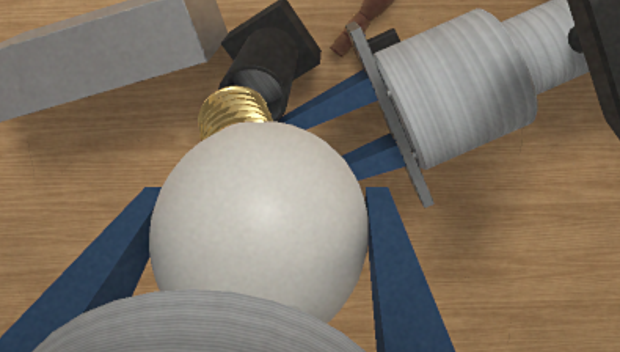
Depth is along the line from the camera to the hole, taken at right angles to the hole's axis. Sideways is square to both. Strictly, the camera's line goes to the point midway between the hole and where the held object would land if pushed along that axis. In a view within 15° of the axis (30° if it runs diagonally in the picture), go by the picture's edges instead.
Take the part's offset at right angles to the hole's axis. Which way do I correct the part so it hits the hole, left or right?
right

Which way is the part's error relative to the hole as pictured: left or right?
Left

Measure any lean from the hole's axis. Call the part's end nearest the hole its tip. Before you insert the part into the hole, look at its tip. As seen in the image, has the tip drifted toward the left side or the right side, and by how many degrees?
The left side, 19 degrees

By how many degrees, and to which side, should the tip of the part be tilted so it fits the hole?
19° to the right

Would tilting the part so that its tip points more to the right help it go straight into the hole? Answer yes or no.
yes

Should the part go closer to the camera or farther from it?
Farther
